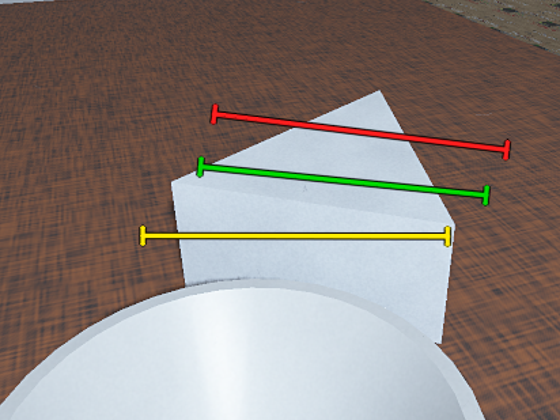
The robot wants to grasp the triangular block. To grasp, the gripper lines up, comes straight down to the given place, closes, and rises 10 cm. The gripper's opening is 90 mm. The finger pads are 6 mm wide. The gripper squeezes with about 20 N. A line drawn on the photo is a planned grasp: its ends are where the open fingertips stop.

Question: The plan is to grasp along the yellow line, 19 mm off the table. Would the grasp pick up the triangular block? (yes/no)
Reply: yes
